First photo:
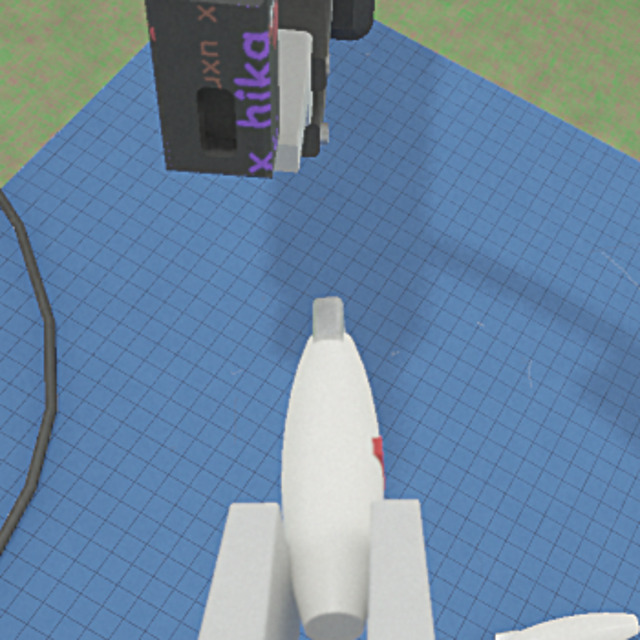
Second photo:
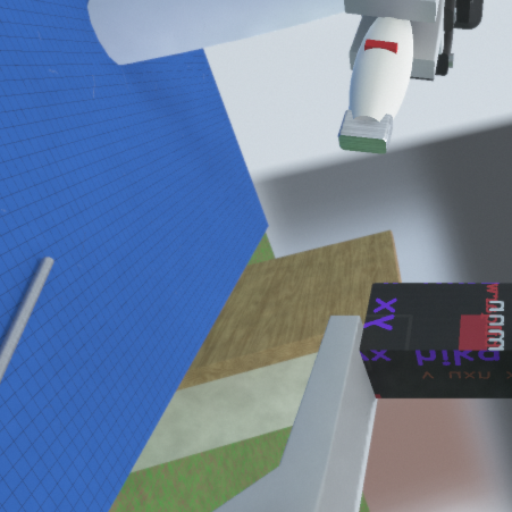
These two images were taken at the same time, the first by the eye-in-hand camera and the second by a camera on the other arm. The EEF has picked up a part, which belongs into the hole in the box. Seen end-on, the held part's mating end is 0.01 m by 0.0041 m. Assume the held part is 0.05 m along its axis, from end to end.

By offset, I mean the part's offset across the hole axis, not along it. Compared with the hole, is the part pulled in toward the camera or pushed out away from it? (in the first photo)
Pushed out

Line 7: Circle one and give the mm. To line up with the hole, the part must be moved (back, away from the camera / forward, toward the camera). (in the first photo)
Forward, toward the camera, 11 mm

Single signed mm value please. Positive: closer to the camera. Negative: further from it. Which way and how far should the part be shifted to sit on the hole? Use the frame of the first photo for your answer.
11

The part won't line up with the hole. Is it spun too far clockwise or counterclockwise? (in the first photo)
It's spun 7° too far counterclockwise.

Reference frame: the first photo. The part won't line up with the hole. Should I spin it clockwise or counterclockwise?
Spin it 7° clockwise.

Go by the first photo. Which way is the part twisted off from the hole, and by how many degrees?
Counterclockwise, 7°

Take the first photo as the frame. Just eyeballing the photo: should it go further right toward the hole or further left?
It should go further left.

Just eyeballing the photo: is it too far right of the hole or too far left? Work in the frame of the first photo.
It's too far right.

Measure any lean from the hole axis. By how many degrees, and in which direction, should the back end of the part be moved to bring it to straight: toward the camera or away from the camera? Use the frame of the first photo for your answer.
2°, away from the camera

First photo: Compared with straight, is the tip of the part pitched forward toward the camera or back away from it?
The tip is pitched back away from the camera.

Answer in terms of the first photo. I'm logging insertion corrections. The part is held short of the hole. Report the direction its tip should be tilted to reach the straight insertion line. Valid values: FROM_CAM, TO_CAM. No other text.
TO_CAM

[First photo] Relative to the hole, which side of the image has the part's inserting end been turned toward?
Left

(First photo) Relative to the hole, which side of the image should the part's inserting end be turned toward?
Right

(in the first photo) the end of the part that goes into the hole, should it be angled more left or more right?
right
